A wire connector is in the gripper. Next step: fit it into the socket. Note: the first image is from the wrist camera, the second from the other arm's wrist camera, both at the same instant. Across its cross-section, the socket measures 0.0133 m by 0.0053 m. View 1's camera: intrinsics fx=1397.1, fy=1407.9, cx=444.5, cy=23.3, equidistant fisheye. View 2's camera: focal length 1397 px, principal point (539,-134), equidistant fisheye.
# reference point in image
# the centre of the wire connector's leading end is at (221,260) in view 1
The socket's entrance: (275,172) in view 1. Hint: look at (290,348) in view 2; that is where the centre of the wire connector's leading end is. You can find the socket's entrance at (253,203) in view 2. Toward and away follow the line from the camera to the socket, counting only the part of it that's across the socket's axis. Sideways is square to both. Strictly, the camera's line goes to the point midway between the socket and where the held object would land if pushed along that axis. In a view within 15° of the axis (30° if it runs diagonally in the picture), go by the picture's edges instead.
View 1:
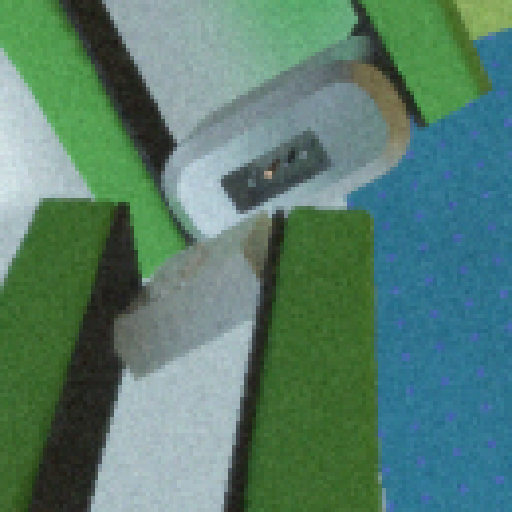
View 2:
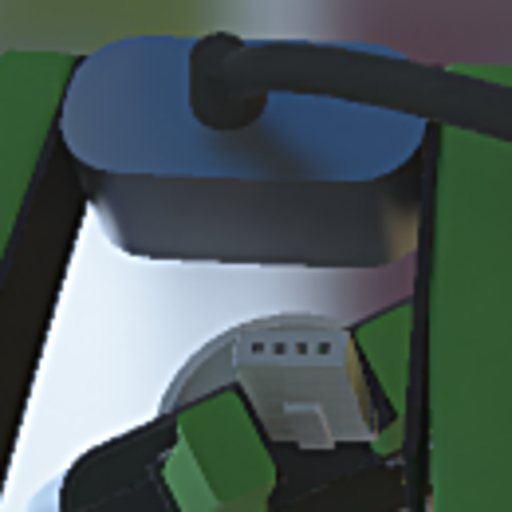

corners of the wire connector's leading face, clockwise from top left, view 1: (154,269), (264,207), (291,251), (180,311)
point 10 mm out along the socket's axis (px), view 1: (259,198)
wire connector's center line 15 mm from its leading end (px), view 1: (193,308)
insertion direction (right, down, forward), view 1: [0.06, -0.19, 0.98]
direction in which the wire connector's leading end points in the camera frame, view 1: [0.01, -0.11, 0.99]
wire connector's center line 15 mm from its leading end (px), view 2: (315,410)
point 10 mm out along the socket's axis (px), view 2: (267,258)
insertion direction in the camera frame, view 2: [0.02, -0.74, -0.68]
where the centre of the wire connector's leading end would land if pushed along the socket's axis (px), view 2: (252,202)
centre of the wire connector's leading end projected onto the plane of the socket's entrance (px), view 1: (274,173)
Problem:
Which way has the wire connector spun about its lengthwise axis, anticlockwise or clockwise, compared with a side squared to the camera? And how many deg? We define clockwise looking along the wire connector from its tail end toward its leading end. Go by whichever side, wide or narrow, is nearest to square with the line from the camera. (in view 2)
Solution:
anticlockwise, 24 degrees
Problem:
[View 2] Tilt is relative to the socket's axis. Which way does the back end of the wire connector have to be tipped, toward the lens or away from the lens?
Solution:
Away from the lens
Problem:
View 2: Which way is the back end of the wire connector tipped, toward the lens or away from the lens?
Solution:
Toward the lens
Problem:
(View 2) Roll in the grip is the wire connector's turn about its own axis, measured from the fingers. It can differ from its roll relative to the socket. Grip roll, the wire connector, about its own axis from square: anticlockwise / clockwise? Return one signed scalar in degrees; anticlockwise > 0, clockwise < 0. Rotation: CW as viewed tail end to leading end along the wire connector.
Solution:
31
